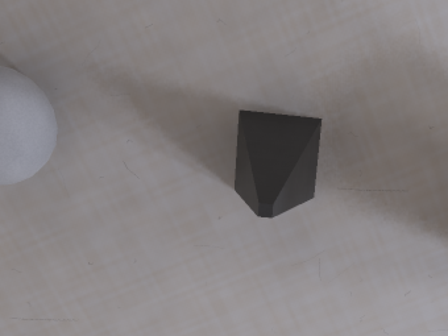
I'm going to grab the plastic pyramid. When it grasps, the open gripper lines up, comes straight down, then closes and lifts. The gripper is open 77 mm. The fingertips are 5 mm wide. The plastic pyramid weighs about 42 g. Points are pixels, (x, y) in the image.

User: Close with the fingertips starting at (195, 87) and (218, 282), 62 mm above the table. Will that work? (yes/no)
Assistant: no
